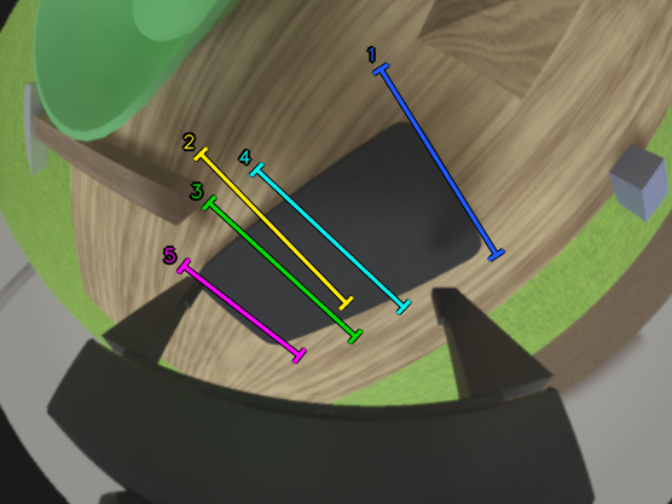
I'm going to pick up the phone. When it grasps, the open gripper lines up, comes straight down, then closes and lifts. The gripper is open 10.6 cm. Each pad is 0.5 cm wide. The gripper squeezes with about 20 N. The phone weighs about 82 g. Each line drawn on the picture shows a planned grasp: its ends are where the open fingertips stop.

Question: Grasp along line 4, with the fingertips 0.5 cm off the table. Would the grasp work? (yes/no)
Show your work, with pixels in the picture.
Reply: Open fingertips: (256, 169) and (403, 307)
Way in: clear.
The fingers overlap it by 0.4 cm from their tips.
Width at the pads: 7.3 cm
Once gripped, the pads press on it about 5° from head-on.
Weight: about 82 g
Center of mass: (318, 266), 1.7 cm horizontally from the middle of where it's gripped
The pads can hold that.
Answer: yes
